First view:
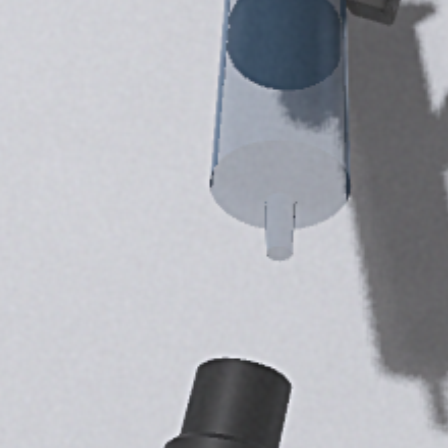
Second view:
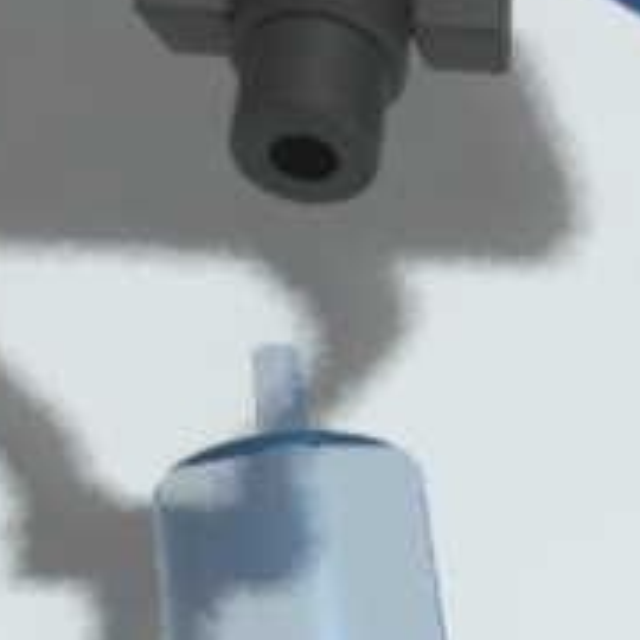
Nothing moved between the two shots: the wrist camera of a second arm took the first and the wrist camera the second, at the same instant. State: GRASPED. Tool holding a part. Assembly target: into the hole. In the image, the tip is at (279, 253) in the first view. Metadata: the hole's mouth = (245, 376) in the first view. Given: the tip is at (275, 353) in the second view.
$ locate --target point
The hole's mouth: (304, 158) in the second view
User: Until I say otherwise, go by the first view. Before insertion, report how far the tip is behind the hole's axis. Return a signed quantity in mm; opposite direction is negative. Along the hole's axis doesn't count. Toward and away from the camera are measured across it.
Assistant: 1.5
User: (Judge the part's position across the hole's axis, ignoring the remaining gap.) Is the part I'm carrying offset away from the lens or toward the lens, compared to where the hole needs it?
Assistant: It's offset away from the lens.
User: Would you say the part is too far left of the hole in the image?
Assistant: No
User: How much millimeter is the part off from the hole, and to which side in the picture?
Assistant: 0.7 mm to the right
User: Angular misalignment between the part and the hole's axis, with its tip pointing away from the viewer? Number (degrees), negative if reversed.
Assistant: -10
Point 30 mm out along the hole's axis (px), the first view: (289, 189)
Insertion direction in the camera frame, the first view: [-0.12, 0.86, -0.50]
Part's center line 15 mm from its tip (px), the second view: (294, 517)
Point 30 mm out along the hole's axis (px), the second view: (263, 443)
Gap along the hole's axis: 20.0 mm
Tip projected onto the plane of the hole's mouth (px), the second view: (301, 170)
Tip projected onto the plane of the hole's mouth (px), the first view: (249, 381)
